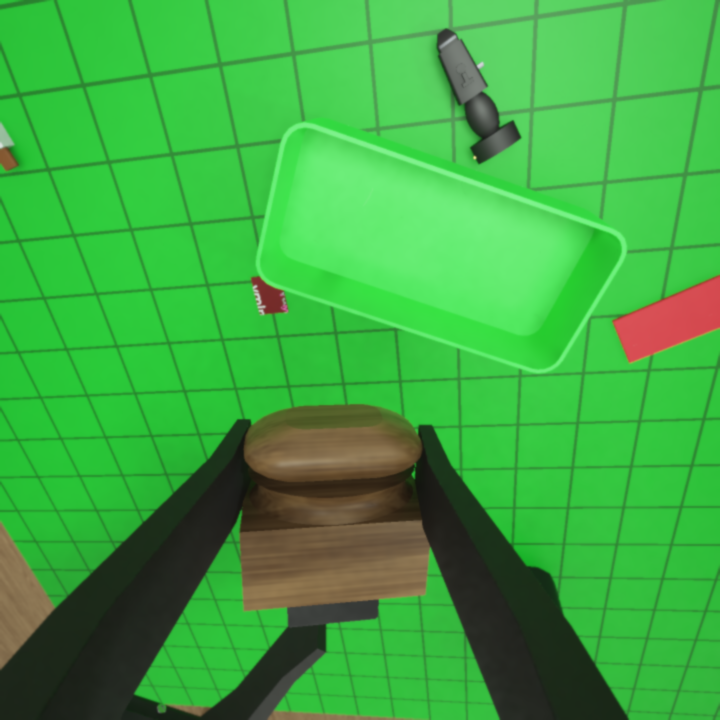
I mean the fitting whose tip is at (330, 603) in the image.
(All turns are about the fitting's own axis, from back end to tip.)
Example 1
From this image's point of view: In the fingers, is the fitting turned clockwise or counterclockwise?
counterclockwise
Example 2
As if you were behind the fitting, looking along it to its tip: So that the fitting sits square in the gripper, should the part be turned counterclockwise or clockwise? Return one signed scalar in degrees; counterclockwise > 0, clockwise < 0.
-8.7
